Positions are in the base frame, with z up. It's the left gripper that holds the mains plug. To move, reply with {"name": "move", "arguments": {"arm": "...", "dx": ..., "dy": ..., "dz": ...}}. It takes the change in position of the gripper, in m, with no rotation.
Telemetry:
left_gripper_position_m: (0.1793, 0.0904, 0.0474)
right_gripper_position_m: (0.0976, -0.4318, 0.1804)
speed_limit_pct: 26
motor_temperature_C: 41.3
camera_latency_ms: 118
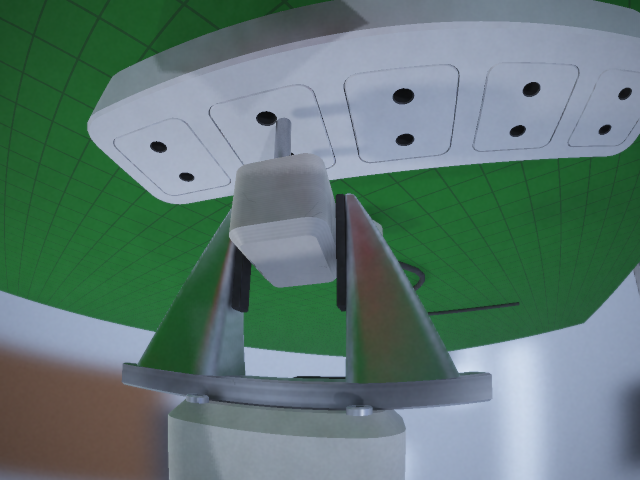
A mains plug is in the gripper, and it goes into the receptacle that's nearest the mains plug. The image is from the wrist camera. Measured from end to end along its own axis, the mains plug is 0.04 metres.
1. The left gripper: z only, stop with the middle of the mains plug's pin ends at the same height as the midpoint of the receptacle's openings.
{"name": "move", "arguments": {"arm": "left", "dx": 0.0000, "dy": 0.0000, "dz": -0.0036}}
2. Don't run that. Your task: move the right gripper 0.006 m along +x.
{"name": "move", "arguments": {"arm": "right", "dx": 0.0060, "dy": 0.0000, "dz": 0.0000}}
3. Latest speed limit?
26%
